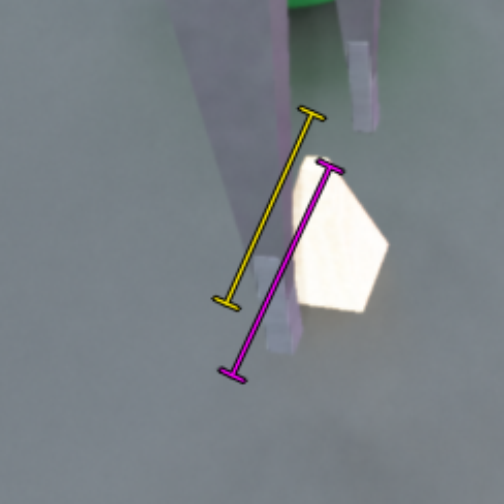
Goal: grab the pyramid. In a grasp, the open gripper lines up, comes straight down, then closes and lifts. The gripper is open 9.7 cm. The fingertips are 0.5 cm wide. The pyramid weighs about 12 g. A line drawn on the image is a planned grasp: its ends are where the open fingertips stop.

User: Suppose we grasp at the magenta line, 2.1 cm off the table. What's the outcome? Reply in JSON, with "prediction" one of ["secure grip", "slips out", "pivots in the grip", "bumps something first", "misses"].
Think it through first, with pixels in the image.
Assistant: Open fingertips: (232, 375) and (330, 166)
Way in: clear.
The fingers overlap it by 2.1 cm from their tips.
Width at the pads: 1.9 cm
Once gripped, the pads press on it about 20° from head-on.
Weight: about 12 g
Center of mass: (322, 240), 0.5 cm horizontally from the middle of where it's gripped
The pads can hold that.
Answer: {"prediction": "secure grip"}
